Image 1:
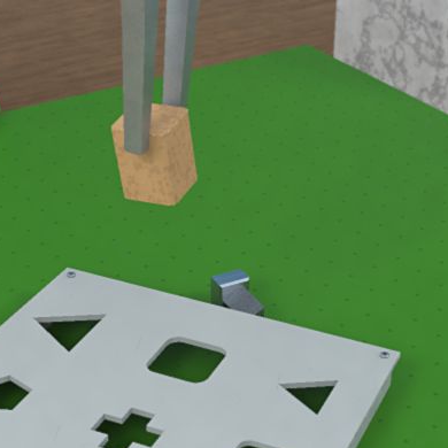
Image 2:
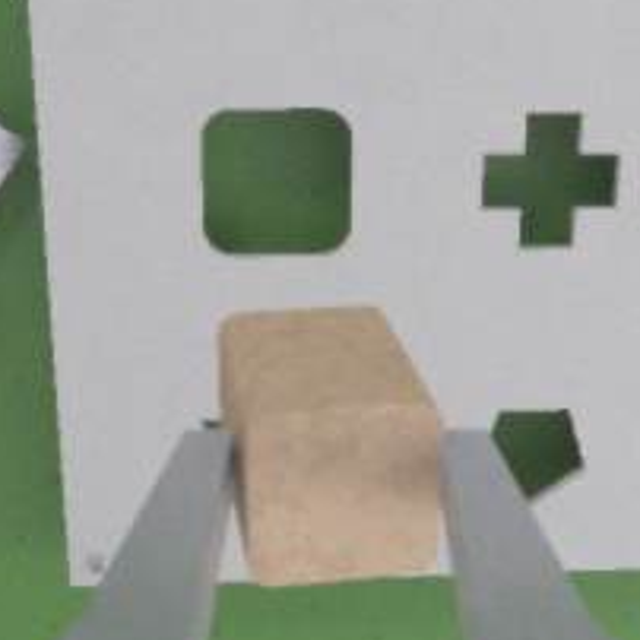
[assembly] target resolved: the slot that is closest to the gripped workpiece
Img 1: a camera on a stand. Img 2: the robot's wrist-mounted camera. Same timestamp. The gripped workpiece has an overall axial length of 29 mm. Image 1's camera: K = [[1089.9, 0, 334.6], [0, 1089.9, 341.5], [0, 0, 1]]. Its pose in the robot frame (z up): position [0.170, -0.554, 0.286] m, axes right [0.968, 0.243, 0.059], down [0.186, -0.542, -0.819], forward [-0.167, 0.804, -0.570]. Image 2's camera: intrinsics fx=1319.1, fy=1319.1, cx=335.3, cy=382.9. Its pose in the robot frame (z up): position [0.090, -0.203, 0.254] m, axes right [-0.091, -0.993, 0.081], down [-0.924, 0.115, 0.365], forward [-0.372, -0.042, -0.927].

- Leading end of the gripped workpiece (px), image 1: (161, 187)
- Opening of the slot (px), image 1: (186, 359)
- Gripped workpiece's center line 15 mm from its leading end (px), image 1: (155, 152)
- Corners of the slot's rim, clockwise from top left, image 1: (172, 334), (230, 349), (202, 385), (141, 368)
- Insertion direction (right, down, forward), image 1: [-0.06, 0.82, 0.57]
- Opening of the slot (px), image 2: (277, 184)
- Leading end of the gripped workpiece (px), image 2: (303, 386)
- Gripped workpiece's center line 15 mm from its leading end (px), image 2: (323, 439)
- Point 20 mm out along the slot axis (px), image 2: (282, 211)
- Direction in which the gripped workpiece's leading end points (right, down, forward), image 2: [-0.18, -0.43, 0.89]
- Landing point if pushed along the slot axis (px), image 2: (278, 232)
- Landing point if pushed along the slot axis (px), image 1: (167, 354)
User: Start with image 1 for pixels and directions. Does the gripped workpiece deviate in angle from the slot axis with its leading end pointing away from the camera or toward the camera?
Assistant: Away
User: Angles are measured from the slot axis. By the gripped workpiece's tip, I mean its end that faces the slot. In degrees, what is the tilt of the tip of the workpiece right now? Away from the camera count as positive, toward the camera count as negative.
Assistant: +3°
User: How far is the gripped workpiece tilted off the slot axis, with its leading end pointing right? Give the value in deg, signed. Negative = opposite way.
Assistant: 6
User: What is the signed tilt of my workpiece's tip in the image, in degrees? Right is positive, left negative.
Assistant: 6°
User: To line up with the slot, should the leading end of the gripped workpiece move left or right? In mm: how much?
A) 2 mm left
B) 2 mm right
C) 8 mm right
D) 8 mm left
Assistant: C
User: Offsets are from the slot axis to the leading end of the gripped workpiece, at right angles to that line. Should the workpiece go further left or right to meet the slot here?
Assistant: right
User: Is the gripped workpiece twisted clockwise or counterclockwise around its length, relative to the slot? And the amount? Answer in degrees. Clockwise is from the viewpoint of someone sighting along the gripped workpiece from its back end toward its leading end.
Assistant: 0°
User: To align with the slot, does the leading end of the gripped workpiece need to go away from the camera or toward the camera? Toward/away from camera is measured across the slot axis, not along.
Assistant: Toward
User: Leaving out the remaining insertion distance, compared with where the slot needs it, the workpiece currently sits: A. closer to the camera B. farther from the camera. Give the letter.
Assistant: B
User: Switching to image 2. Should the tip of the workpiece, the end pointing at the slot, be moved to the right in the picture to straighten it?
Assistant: Yes
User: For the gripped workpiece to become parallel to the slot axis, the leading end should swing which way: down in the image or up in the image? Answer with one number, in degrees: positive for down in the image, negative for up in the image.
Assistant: 4
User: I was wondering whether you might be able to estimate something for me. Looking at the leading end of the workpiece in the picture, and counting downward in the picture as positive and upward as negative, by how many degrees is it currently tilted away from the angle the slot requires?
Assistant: -4°
